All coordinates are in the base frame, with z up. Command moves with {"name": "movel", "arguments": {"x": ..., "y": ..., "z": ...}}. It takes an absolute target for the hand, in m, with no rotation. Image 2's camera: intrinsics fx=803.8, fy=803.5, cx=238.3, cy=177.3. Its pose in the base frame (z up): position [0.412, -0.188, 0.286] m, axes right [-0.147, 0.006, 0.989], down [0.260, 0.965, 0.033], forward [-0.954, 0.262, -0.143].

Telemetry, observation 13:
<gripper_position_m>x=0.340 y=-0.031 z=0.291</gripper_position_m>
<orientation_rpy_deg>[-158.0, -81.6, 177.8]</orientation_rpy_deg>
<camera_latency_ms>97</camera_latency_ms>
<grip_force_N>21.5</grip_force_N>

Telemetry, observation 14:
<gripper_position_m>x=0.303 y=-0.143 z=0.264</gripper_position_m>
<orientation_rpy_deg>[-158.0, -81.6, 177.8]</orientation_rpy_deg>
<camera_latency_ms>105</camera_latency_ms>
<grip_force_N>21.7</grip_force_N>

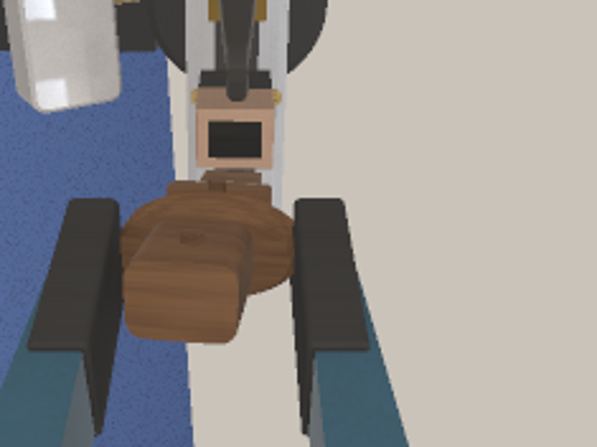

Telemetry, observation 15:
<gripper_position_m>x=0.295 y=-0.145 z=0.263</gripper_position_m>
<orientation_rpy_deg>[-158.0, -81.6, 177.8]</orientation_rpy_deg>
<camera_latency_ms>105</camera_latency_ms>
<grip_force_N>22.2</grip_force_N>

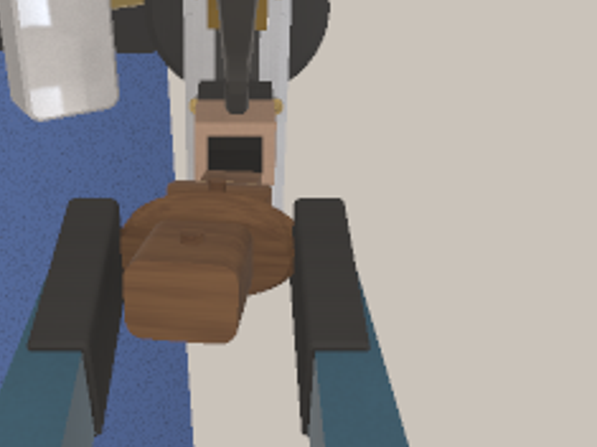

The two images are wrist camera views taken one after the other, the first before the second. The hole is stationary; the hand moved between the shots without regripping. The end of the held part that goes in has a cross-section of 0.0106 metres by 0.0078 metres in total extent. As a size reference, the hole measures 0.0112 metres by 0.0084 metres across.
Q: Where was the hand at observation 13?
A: x=0.340 y=-0.031 z=0.291
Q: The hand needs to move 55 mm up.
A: {"name": "movel", "arguments": {"x": 0.295, "y": -0.145, "z": 0.318}}
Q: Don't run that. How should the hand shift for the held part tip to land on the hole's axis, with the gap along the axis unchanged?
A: {"name": "movel", "arguments": {"x": 0.296, "y": -0.149, "z": 0.263}}
